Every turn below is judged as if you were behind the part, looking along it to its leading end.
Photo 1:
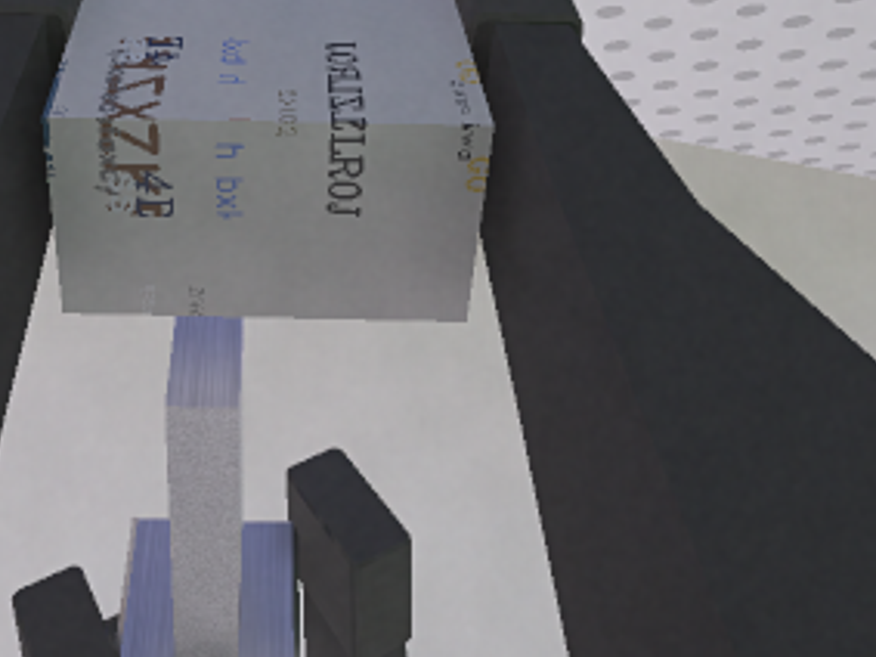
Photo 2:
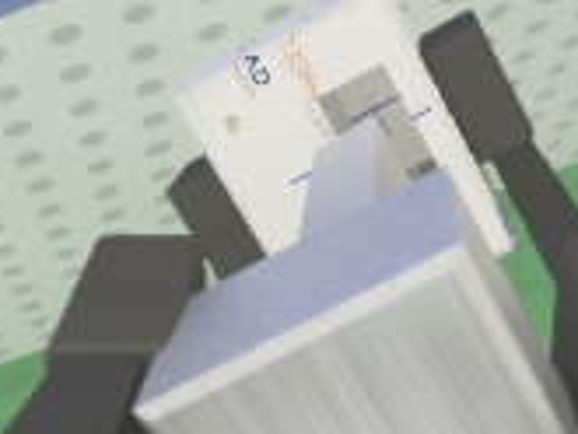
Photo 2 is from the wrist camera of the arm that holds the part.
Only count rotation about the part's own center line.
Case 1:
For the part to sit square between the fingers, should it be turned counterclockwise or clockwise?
Clockwise
